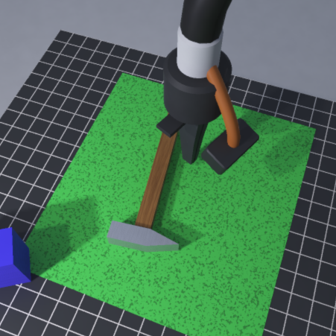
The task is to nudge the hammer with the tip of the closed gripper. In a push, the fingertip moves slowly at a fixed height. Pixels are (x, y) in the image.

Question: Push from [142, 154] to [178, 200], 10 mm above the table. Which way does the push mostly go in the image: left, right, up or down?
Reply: down

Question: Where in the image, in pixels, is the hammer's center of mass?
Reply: [141, 225]

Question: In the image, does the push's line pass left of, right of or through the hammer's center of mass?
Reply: Right of it

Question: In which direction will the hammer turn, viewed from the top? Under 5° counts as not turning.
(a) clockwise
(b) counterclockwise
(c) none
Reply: a
